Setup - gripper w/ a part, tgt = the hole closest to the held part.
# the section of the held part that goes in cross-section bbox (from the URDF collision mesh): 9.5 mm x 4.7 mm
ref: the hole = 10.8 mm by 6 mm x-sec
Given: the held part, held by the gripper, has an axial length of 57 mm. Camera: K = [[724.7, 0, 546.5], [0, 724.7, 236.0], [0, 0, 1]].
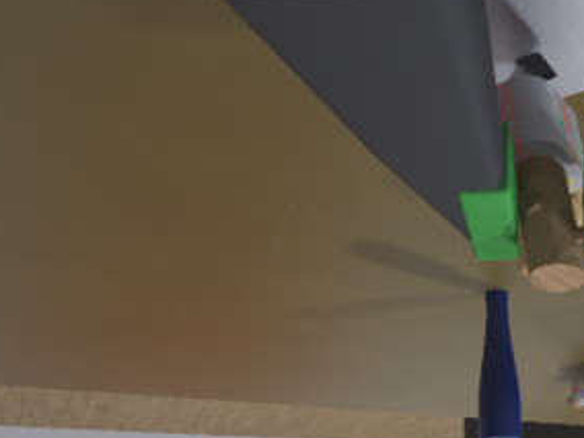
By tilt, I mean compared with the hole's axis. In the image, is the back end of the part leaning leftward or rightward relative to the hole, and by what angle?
Rightward, 5.7°

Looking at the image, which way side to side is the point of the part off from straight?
Left

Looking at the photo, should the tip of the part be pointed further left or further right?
It should be pointed further right.

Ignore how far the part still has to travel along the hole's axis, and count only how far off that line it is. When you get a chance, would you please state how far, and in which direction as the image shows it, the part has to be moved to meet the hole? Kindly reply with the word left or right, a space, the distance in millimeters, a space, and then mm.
right 4 mm

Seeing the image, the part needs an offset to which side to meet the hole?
The right

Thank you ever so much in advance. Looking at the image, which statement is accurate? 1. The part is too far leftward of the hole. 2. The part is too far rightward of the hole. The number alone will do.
1

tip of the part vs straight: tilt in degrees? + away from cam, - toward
+2.9°

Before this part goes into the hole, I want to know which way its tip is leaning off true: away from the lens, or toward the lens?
Away from the lens

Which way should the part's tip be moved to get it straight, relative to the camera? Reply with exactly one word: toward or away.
toward

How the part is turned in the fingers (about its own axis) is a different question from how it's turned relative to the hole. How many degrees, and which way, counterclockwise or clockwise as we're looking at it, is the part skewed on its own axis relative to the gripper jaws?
26.6 degrees counterclockwise

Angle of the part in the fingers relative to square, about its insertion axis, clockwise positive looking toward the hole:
-26.6°

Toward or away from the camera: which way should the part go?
Away from the camera

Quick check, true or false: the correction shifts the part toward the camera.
False
